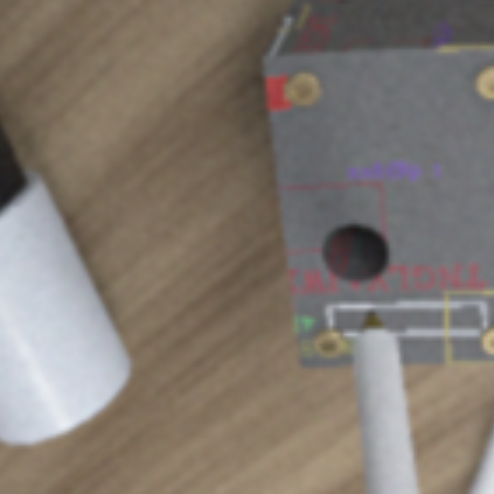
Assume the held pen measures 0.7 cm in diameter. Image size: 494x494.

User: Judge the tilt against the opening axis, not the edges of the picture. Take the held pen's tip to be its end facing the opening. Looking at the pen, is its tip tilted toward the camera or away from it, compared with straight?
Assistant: toward
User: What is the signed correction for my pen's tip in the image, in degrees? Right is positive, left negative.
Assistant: 9.0°
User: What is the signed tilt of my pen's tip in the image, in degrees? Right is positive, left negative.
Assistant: -9.0°
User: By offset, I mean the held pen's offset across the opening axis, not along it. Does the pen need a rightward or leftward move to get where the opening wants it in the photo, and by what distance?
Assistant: Leftward, 4.0 mm
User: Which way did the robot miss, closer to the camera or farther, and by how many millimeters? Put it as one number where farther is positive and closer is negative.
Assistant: +5.9 mm
